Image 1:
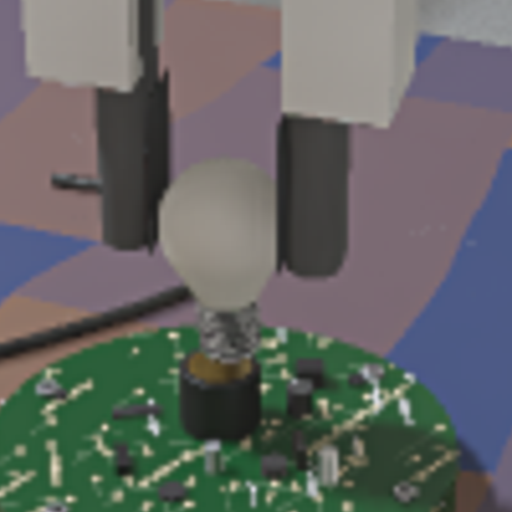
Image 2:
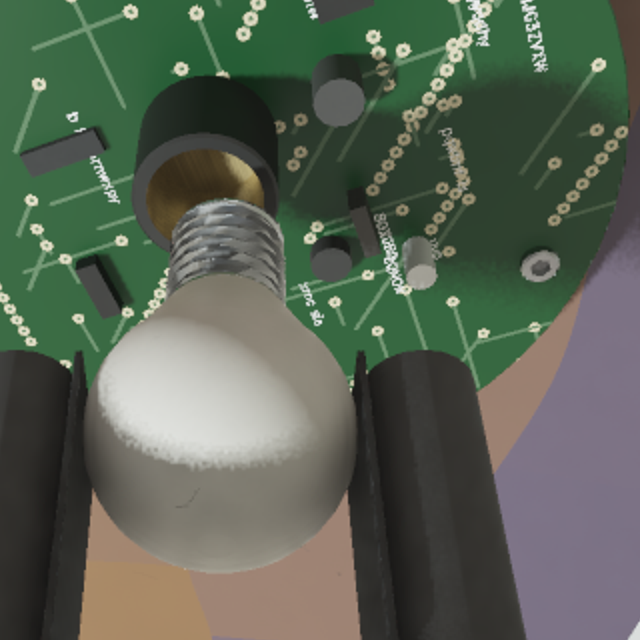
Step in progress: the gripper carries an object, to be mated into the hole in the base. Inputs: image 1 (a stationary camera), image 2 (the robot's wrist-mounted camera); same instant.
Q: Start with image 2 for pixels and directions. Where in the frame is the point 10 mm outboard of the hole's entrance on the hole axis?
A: (202,248)
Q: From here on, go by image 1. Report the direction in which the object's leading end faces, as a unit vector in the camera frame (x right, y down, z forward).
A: [0.03, 0.72, 0.69]
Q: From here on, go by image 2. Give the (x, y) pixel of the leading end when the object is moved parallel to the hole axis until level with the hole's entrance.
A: (228,213)
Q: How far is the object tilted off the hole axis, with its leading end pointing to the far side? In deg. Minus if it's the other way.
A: -5
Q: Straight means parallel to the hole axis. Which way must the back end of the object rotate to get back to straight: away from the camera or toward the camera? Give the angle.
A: Toward the camera, 5°
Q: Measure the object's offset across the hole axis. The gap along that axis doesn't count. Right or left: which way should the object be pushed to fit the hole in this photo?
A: It should be pushed to the left.
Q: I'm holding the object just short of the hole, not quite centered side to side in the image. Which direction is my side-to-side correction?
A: Leftward.
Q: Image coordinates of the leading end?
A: (227,242)
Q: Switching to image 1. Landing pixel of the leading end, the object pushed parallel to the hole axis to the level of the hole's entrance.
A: (230,369)
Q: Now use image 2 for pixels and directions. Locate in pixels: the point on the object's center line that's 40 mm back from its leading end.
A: (217,505)
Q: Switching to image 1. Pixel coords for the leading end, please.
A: (230,345)
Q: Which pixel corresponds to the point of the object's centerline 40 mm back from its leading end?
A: (222,187)
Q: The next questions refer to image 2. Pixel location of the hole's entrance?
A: (205,202)
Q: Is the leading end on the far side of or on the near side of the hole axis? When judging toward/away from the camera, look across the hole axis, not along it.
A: Far side
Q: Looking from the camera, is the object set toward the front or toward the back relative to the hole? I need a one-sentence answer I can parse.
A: It is set toward the back.
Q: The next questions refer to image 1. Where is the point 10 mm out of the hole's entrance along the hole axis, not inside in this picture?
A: (219,325)
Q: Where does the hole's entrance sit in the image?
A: (219,364)
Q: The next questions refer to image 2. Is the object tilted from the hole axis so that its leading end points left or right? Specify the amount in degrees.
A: 0 degrees
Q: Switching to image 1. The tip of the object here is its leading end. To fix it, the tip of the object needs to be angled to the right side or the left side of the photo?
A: It needs to be angled to the left side.
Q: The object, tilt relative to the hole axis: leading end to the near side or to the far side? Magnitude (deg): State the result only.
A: Far side, 5 degrees
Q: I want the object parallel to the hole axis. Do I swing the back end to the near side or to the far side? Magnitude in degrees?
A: Far side, 5 degrees
